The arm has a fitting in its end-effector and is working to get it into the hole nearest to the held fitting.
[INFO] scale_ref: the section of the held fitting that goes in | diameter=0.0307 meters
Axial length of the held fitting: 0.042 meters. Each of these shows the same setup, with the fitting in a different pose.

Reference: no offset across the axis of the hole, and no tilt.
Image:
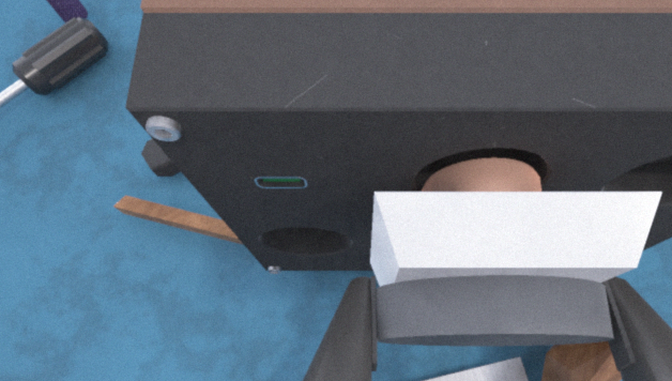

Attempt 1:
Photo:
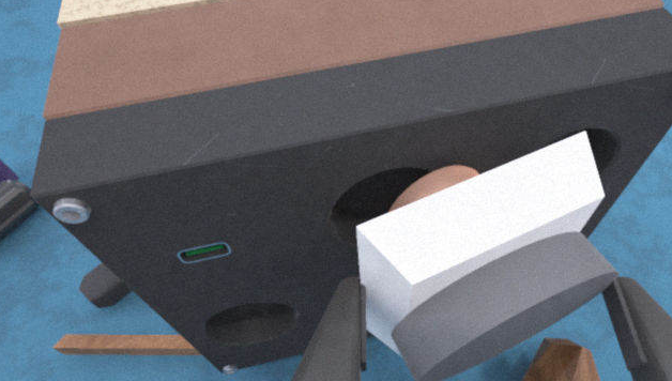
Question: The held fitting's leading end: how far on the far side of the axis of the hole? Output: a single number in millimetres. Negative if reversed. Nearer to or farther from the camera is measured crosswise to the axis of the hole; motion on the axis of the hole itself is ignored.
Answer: -0.3

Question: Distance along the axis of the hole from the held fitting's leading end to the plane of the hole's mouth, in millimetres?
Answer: 3.2 mm
